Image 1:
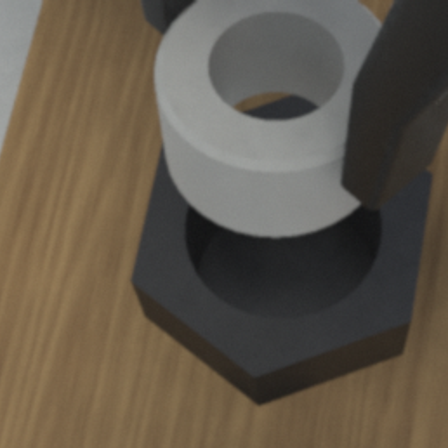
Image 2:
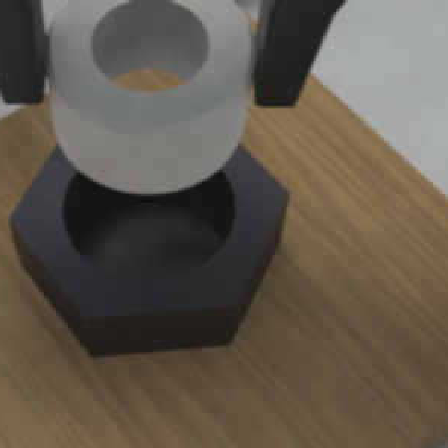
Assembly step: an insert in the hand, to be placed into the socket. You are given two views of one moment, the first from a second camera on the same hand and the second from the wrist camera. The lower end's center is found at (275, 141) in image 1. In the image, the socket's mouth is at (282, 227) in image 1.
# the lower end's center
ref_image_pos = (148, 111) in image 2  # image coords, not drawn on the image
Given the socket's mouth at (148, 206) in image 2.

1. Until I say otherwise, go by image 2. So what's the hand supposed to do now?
Tilt the insert's top 5 degrees to the far side, pivoting on its lower end. Shift the insert 0.5 mm left. Then guide it straight in.
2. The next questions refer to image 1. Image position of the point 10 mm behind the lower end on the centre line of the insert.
(275, 90)
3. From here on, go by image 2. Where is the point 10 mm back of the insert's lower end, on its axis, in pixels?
(149, 66)
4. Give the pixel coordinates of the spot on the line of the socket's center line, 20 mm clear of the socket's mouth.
(145, 127)
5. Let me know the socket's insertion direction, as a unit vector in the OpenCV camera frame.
[0.05, 0.45, 0.89]
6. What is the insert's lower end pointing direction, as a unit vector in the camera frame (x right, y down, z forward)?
[0.02, 0.37, 0.93]
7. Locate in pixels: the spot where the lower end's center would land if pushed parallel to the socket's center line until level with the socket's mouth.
(151, 206)
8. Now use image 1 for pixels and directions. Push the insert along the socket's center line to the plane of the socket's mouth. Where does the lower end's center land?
(280, 225)
